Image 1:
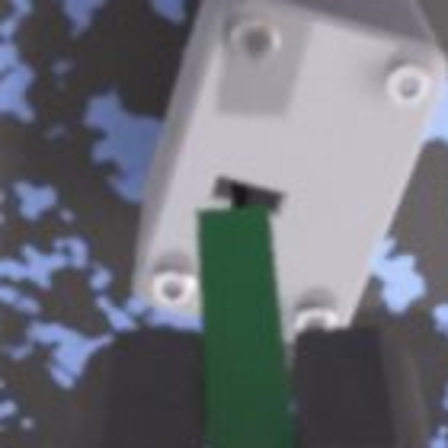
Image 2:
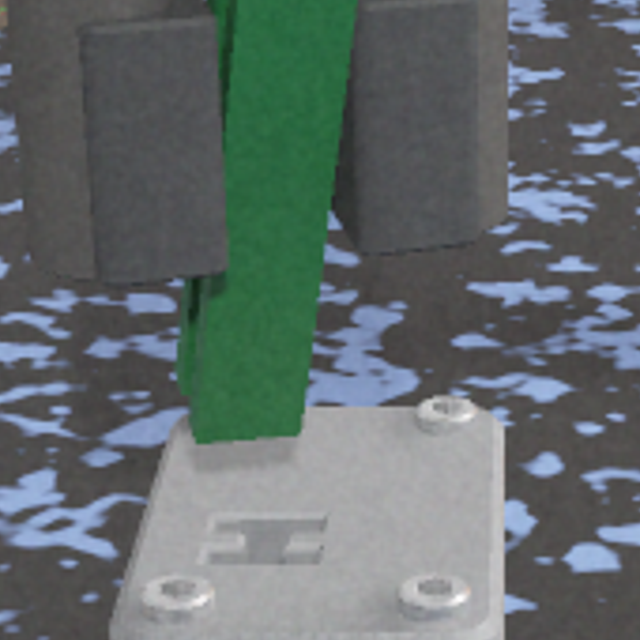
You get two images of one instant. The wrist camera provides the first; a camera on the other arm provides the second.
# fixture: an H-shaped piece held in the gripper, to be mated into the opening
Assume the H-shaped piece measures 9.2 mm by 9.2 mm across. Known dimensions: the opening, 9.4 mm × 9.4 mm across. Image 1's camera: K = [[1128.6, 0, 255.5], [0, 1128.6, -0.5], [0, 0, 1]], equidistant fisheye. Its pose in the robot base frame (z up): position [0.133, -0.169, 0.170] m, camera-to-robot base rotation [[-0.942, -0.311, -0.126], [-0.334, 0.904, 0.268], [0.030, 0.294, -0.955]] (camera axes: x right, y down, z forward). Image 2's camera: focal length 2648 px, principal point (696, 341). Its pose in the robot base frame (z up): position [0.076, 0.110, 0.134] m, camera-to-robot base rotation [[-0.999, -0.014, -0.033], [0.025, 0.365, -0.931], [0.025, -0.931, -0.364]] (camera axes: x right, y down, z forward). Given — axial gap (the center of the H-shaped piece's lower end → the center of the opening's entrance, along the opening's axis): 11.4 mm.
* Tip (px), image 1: (232, 231)
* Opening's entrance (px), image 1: (240, 214)
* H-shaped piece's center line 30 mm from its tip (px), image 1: (248, 434)
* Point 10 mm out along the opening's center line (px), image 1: (241, 250)
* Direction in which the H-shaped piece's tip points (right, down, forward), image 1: [-0.07, -0.61, 0.79]
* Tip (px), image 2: (237, 404)
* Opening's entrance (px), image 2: (264, 537)
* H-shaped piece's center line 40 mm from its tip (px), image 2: (278, 23)
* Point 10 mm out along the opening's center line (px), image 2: (260, 433)
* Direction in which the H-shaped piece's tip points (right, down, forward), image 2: [-0.19, 0.75, 0.63]
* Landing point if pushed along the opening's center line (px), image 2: (242, 522)
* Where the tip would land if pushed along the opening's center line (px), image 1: (231, 191)
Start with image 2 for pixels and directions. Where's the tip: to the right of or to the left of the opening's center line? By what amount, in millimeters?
Left, 1.8 mm
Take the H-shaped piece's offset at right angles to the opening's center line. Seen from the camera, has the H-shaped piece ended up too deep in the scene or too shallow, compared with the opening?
Too deep
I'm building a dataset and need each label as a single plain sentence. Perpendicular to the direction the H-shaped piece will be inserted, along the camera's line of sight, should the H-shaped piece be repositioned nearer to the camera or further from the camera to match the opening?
It should be repositioned nearer to the camera.
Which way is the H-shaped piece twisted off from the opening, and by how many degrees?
Counterclockwise, 18°
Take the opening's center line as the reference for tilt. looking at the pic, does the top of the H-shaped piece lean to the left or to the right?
right
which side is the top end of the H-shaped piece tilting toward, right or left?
right
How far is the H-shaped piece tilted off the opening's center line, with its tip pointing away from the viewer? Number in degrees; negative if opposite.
20
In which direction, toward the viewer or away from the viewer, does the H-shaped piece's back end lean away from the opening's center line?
Toward
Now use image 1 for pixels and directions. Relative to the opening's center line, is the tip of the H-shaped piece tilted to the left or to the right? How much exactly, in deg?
Left, 2 deg
